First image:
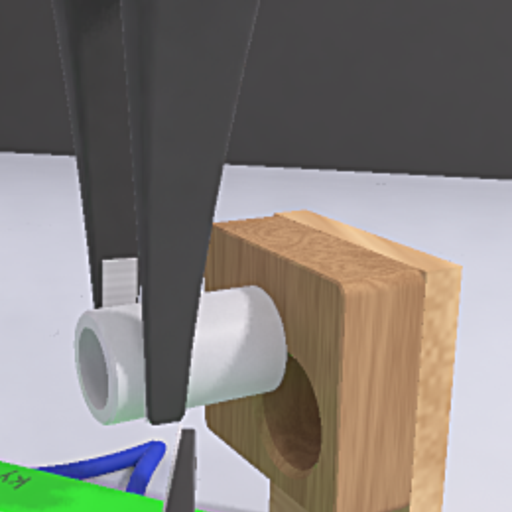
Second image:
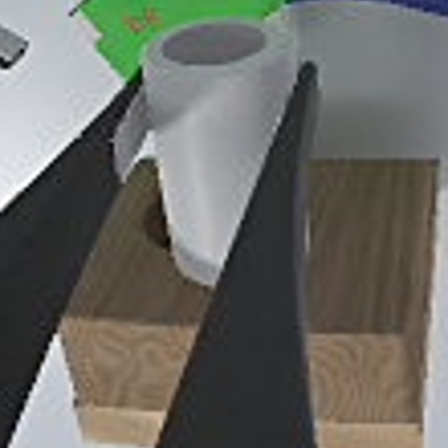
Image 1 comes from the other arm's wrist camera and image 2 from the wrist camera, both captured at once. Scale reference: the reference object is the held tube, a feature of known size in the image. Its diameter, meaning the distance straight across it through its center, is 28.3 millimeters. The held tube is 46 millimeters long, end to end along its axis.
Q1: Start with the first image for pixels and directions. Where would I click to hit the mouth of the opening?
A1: (285, 413)
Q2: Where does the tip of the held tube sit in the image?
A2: (258, 338)
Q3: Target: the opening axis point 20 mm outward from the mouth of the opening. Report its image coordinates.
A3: (217, 429)
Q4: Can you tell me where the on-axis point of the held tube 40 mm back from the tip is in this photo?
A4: (116, 364)
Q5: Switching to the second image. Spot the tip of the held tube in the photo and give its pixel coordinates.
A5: (241, 247)
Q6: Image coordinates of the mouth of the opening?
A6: (209, 208)
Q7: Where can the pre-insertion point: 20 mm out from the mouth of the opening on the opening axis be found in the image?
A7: (197, 129)
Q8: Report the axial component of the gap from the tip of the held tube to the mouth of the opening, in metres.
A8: 0.0018 m
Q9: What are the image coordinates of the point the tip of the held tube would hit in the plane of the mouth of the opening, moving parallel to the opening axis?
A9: (242, 254)
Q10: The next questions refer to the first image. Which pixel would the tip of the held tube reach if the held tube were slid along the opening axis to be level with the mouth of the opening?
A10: (264, 337)
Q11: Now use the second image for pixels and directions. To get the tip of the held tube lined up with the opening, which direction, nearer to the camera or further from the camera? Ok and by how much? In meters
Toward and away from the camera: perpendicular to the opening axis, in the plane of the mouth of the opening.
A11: Further, 0.0201 m
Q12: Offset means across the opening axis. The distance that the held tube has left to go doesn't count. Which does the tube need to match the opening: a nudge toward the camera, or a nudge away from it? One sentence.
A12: It needs a nudge away from the camera.
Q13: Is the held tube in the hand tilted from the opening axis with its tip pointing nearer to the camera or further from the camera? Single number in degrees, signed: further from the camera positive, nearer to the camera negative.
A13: 0
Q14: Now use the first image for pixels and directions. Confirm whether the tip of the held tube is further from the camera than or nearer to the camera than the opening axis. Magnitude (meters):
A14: Further, 0.0028 m
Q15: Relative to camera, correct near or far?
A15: Near
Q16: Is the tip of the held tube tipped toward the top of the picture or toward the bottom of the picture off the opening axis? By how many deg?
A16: 0°
